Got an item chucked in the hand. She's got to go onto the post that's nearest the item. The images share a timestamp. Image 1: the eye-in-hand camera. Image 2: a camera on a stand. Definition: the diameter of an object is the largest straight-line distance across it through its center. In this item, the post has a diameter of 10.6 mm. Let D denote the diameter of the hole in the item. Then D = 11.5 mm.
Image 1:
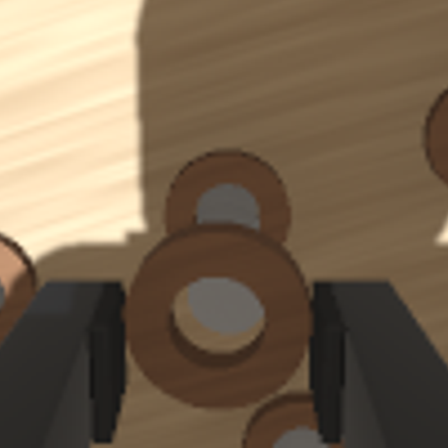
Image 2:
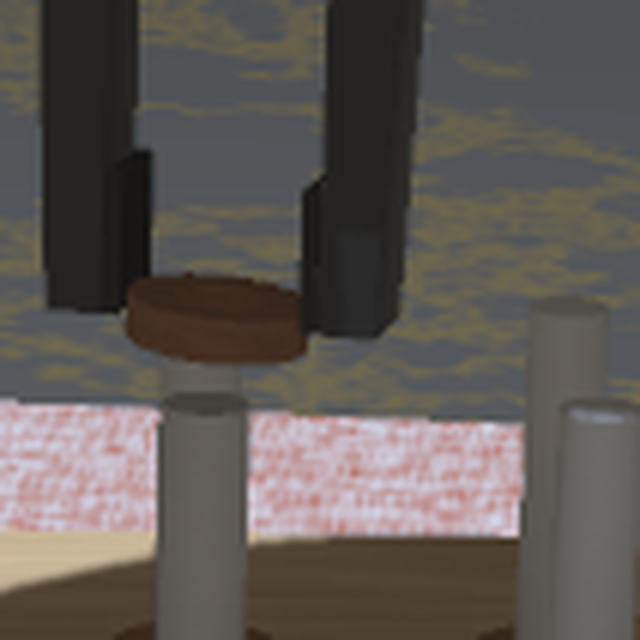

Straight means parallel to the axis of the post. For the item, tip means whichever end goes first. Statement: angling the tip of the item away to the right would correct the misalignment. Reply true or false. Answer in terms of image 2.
true
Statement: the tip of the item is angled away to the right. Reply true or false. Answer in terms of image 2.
false
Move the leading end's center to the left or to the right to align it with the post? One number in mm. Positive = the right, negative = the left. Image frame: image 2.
-1
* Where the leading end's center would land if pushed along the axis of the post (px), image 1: (220, 289)
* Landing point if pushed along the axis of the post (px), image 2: (214, 405)
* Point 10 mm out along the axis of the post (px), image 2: (209, 323)
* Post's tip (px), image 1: (228, 295)
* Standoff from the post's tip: 8 mm
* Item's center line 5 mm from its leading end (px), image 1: (217, 322)
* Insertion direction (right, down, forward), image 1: [0.00, -0.30, 0.95]
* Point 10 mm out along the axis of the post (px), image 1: (229, 319)
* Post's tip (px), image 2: (207, 403)
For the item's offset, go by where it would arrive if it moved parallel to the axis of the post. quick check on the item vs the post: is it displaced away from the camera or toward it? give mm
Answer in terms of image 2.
toward the camera, 1 mm
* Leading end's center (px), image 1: (220, 308)
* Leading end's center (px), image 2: (216, 341)
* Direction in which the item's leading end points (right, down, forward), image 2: [-0.12, 0.97, 0.20]
